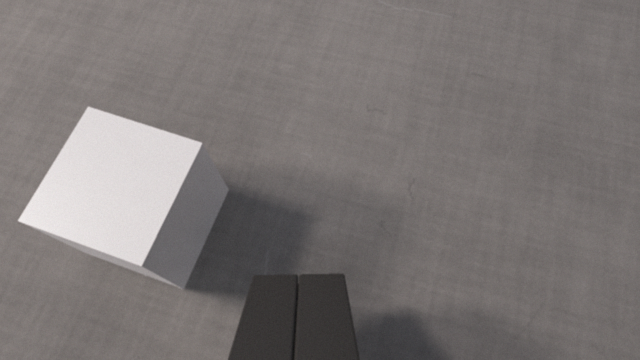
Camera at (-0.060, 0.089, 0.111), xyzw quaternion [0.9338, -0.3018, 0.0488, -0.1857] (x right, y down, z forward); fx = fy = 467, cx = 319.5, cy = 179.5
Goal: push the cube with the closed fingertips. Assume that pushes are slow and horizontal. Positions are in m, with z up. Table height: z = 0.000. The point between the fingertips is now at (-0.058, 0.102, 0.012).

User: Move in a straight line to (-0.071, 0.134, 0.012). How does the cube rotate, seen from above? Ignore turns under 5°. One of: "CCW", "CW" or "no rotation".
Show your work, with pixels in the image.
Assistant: The push goes from (300, 305) to (173, 222).
In the image, it goes mostly left.
The center of mass is at (138, 203).
The push's line passes through the center of mass.
Pushing left, through the center of mass, slides it with almost no turn.
Answer: no rotation
